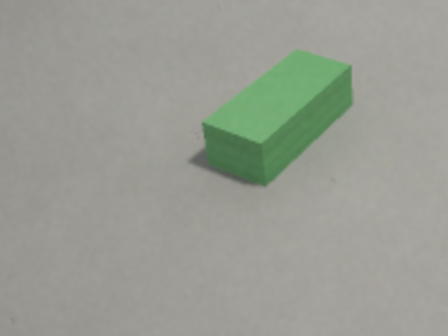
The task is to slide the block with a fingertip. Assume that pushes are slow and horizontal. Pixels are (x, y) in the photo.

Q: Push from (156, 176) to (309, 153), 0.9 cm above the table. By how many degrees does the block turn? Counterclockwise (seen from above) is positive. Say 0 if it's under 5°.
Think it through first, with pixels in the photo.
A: In the photo, it goes mostly right.
The center of mass is at (282, 112).
The push's line passes below the center of mass.
Pushing right, below the center of mass, turns it counterclockwise.
Answer: 33
